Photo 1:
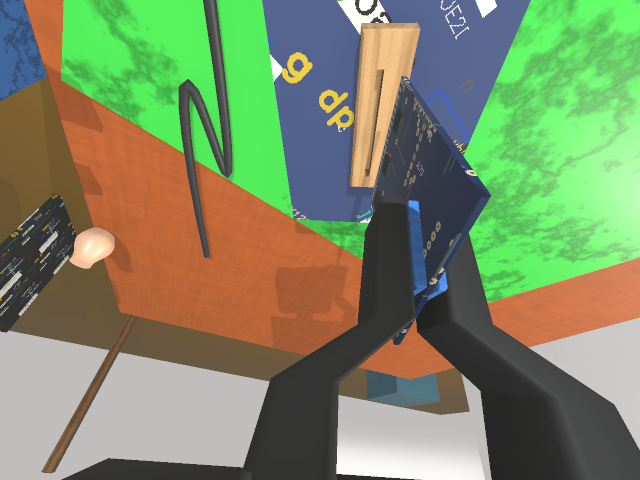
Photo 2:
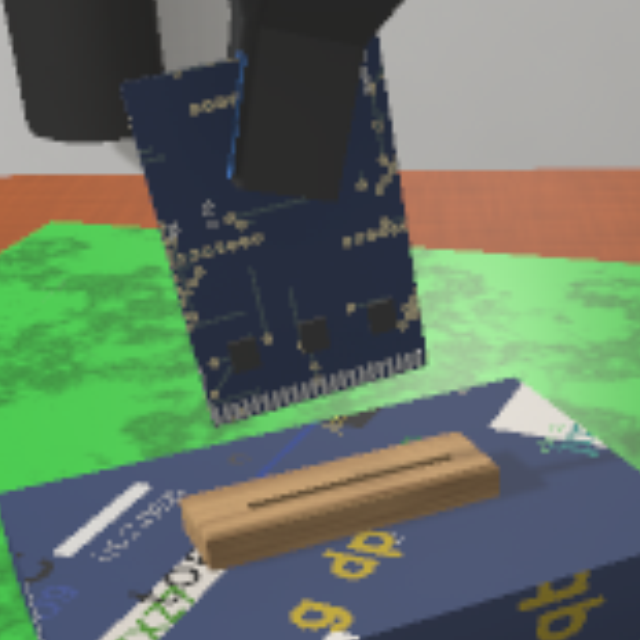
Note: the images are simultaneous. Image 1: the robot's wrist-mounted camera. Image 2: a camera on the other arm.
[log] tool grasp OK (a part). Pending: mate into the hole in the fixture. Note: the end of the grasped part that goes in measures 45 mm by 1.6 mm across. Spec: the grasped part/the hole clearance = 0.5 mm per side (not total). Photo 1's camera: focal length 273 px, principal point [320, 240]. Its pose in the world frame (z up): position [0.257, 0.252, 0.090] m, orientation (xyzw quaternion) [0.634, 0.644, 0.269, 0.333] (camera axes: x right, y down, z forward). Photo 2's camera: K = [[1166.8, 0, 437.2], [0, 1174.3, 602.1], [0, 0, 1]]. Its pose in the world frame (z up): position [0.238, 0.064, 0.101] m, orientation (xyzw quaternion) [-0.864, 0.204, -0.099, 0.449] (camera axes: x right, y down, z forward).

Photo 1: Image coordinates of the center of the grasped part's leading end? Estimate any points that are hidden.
[385, 147]
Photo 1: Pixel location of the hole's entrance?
[372, 131]
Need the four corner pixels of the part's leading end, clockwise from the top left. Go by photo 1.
[401, 77], [406, 77], [374, 198], [371, 197]
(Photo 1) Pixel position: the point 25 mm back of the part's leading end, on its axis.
[397, 185]
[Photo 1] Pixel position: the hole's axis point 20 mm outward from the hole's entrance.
[374, 159]
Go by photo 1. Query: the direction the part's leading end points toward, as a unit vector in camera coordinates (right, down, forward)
[0.05, -0.69, 0.72]
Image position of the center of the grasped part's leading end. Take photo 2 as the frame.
[322, 395]
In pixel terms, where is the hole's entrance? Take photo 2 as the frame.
[354, 480]
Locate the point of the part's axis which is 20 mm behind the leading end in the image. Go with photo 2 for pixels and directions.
[302, 299]
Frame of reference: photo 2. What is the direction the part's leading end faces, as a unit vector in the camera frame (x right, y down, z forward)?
[0.14, 0.80, 0.58]
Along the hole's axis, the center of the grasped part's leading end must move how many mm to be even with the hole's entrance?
19 mm
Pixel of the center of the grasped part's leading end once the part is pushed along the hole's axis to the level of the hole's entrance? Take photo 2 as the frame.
[328, 477]
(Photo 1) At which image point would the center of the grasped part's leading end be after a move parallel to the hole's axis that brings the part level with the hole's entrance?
[382, 121]
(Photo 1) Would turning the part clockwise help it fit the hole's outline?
No.
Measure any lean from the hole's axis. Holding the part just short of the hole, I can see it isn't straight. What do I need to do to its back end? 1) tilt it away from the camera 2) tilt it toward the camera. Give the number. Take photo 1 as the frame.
1
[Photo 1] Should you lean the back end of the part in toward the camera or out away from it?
away
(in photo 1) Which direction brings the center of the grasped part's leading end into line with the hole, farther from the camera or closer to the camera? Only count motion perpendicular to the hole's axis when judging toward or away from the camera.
Farther
